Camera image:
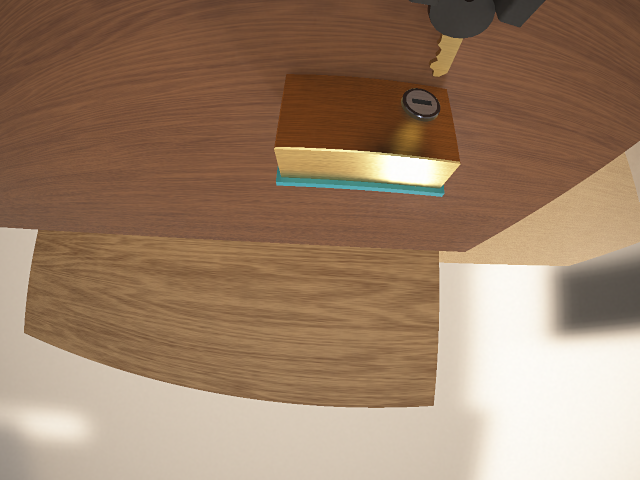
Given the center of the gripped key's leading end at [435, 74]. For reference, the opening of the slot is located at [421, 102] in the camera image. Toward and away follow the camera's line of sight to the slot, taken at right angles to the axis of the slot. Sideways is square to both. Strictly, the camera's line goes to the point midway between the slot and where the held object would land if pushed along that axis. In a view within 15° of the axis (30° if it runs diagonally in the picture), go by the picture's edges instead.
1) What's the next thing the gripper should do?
Turn the gripped key 3° clockwise, as seen from its back end. Move the gripped key 0.5 mm left and 3.4 mm towards the camera. Then push it straight in.

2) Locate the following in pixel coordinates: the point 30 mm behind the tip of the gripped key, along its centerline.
[458, 19]

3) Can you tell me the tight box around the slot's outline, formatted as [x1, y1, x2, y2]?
[411, 98, 432, 106]

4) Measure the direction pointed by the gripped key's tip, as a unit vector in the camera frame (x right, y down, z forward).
[0.00, 0.25, 0.97]

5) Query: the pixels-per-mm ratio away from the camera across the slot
1.5

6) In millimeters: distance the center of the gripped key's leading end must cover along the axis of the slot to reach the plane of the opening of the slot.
15.7 mm

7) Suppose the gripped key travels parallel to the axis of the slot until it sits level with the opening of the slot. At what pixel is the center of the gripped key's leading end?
[425, 97]
